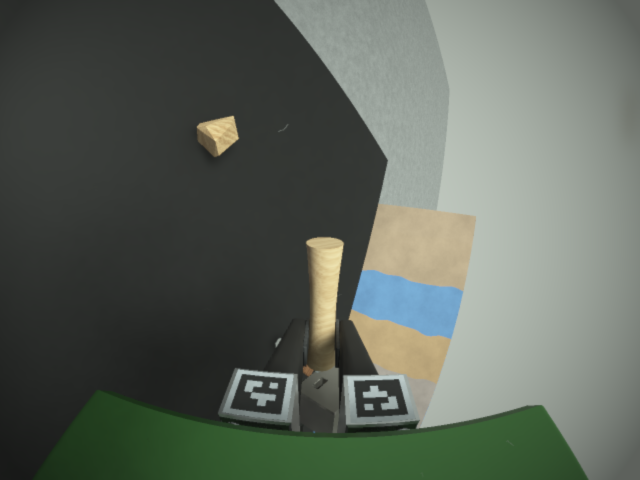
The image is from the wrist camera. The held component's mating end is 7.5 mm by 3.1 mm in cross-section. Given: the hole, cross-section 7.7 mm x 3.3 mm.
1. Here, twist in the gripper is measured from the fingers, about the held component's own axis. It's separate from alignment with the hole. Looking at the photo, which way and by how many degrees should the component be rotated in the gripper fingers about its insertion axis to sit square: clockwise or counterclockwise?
clockwise, 30°

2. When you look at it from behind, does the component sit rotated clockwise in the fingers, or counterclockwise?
counterclockwise

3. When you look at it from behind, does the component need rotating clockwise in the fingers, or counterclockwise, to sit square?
clockwise

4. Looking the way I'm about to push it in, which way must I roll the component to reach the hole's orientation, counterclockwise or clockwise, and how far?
Counterclockwise, 22°.

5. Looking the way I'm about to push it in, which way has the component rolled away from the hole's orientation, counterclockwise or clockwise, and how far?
Clockwise, 22°.

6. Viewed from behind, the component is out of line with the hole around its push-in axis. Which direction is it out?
Clockwise
